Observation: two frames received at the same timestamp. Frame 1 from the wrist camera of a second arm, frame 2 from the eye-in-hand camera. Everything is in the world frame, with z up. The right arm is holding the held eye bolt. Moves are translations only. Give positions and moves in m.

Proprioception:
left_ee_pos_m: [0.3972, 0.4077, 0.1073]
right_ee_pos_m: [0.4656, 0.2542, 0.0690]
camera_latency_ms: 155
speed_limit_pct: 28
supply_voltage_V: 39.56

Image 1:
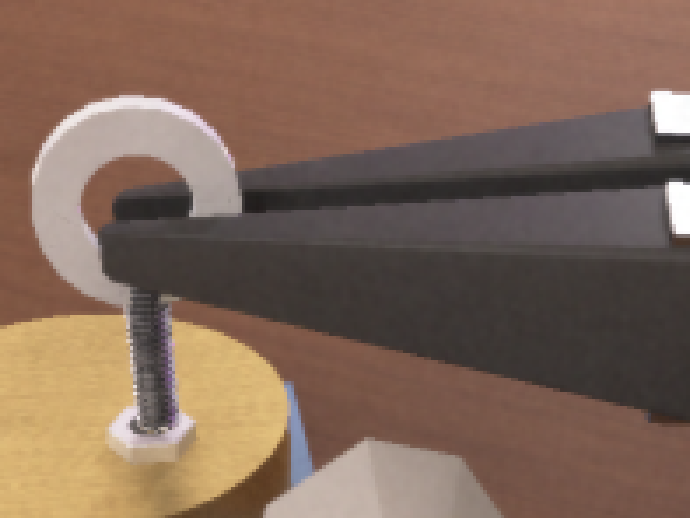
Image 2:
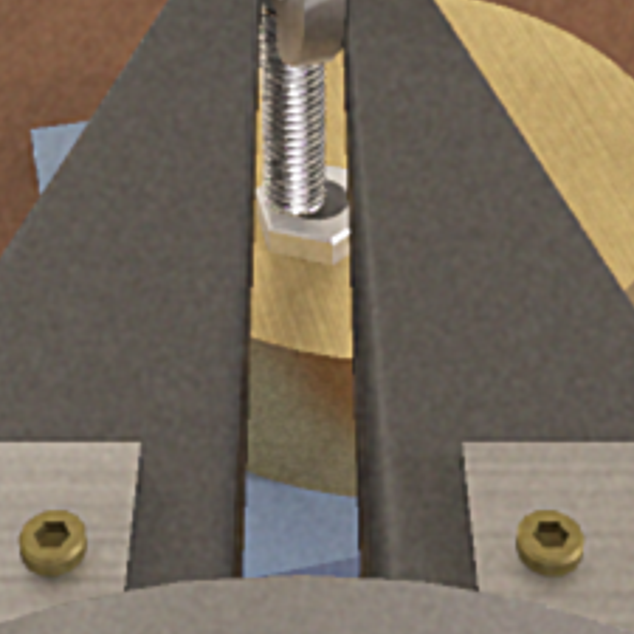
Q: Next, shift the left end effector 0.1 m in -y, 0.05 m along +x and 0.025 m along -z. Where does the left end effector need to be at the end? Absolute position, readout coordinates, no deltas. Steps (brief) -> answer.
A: Now at [0.3972, 0.4077, 0.1073]
Move by [0.0500, -0.1000, -0.0250]
x: 0.3972 + 0.0500 = 0.4472
y: 0.4077 - 0.1000 = 0.3077
z: 0.1073 - 0.0250 = 0.0823
So: [0.4472, 0.3077, 0.0823]
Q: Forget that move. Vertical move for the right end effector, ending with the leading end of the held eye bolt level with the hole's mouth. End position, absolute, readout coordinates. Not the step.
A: [0.4656, 0.2542, 0.0668]
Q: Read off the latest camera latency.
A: 155 ms
